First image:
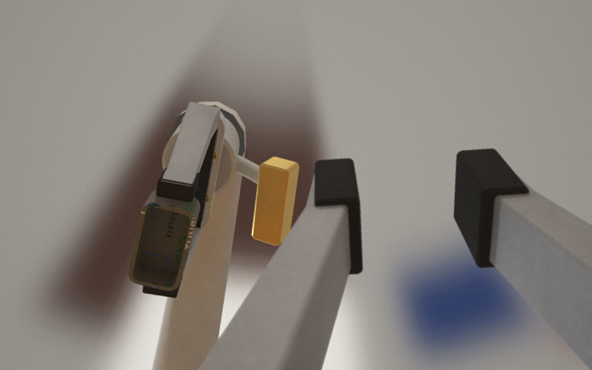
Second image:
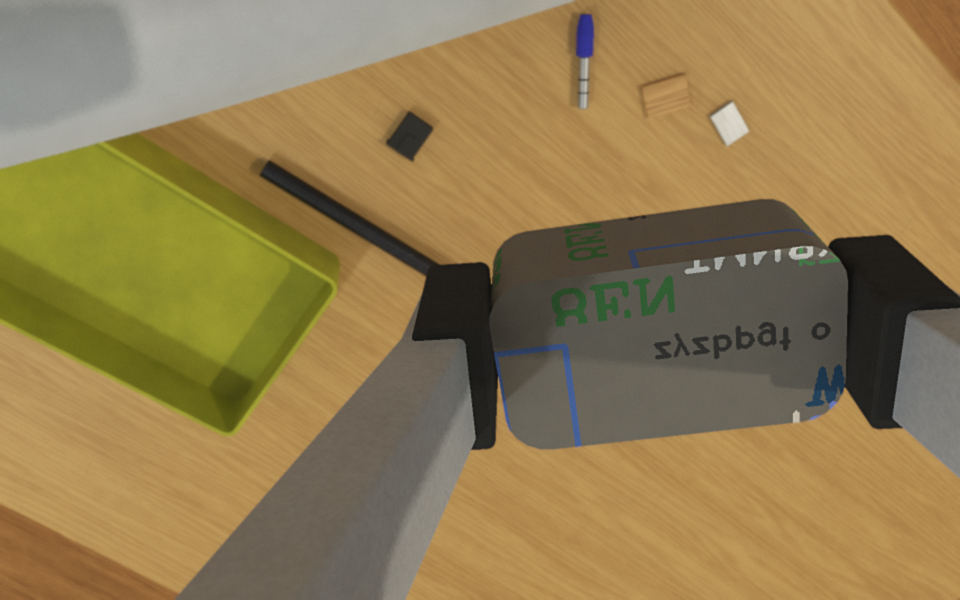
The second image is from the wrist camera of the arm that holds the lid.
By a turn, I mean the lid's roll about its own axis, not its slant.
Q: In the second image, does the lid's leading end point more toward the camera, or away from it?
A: Away
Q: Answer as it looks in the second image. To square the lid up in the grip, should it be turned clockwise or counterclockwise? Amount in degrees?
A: 4 deg clockwise
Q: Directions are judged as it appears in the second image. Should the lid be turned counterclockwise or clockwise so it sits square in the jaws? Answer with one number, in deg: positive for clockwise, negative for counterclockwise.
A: 4
